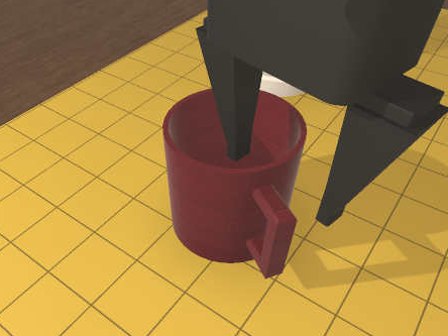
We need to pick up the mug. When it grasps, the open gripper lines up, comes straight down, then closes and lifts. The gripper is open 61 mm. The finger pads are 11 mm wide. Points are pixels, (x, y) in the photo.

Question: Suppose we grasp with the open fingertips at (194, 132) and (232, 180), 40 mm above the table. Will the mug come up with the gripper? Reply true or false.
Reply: true
